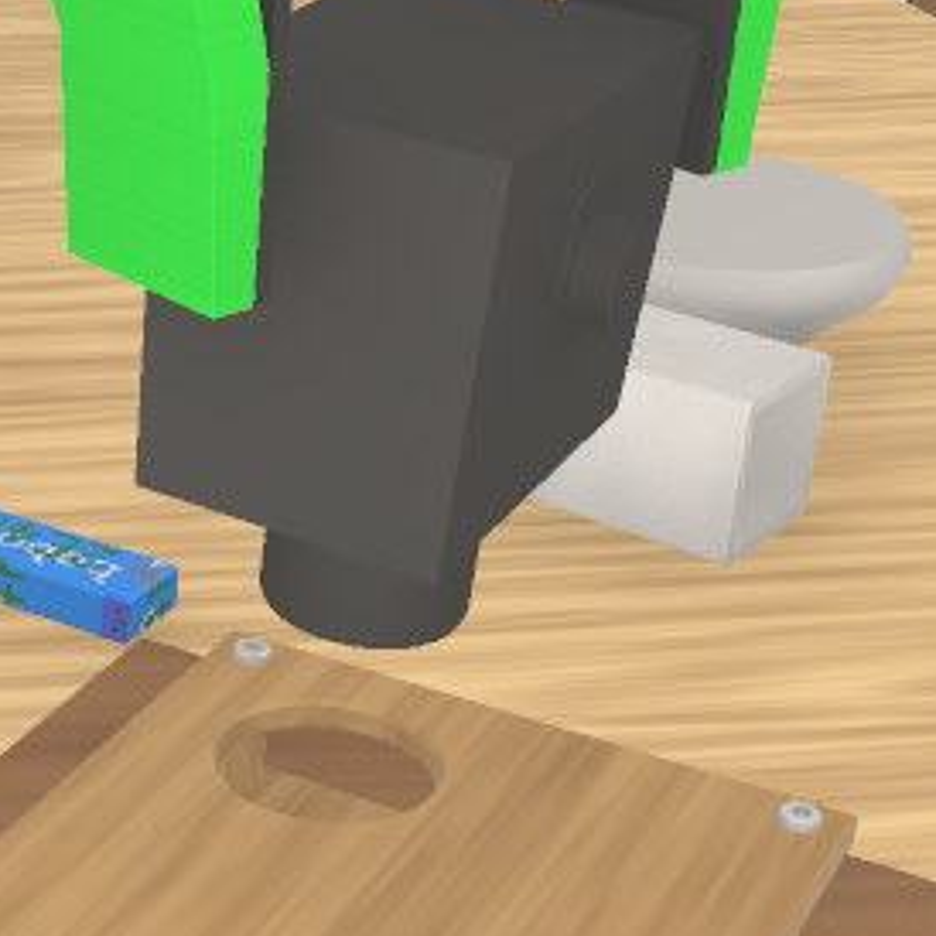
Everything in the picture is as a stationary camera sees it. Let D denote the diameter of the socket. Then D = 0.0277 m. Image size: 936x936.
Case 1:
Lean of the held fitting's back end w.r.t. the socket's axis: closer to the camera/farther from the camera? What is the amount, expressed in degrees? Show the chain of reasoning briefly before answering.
If it were straight, the held fitting would be seen about 62° from end-on
It's seen about 62° from end-on
Its back end leans 62 - 62 = 0°
Answer: 0°

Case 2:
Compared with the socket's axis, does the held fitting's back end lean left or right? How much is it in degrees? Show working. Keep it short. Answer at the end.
Tip at [362, 599]
50 mm back along its center line: [423, 195]
If it were straight, that would be at [400, 191]
The difference has a component of 23.9 px right
At about 9.43 px/mm, that's 23.9 / 9.43 = 2.5 mm
Its back end leans asin(2.5 / 50) = 3° that way, so its tip points left
Answer: 3° right

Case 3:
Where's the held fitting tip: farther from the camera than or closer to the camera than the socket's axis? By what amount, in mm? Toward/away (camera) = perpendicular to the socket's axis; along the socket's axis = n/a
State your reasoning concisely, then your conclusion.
Tip at [362, 599], socket at [326, 758]
Gap along the axis ≈ 25.6 mm
Pushed straight in, it lands at [344, 785]
Its miss has a component of 25.1 px closer to the camera
Scale that way ≈ 4.29 px/mm
Offset = 25.1 / 4.29 = 5.9 mm
Answer: 5.9 mm closer

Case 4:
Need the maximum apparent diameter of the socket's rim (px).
227

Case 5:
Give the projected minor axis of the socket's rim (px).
116

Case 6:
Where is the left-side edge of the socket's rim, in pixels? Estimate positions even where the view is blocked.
[214, 746]

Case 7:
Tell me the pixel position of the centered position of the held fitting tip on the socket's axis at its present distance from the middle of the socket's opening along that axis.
[342, 574]
